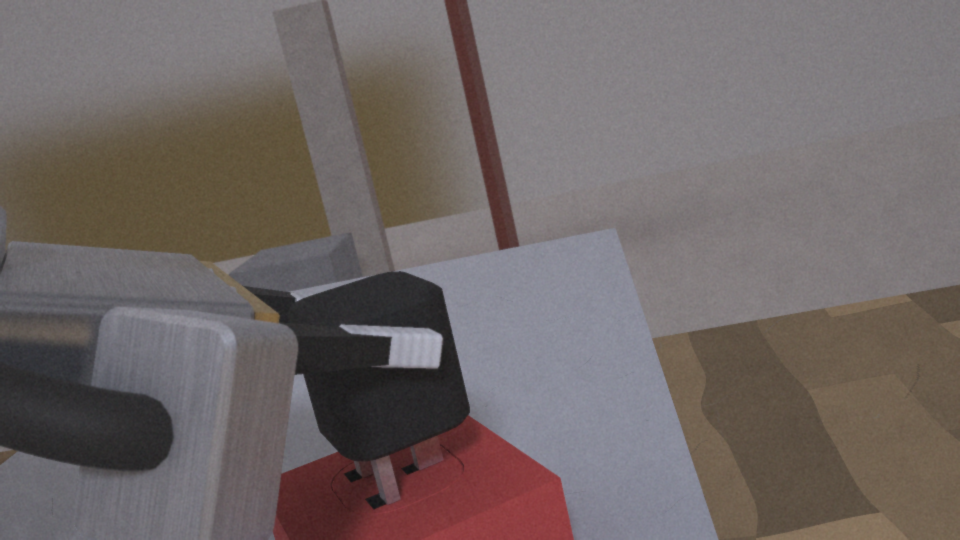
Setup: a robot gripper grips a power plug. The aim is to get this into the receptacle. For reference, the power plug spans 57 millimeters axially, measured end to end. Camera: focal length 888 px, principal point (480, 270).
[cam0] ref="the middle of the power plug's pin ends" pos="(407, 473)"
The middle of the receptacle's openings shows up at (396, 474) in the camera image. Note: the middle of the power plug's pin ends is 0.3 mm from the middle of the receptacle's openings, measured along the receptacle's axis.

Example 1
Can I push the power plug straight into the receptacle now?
Not yet. Move the power plug 3.2 mm to the left and 2.0 mm further from the camera. Then guide it straight in.
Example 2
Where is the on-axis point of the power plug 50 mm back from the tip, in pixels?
(366, 318)
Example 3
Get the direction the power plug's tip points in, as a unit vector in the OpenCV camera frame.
[0.21, 0.95, 0.24]
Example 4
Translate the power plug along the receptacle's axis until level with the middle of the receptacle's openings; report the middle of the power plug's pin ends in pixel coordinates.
(407, 474)
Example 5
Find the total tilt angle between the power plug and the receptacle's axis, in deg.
0.6 deg
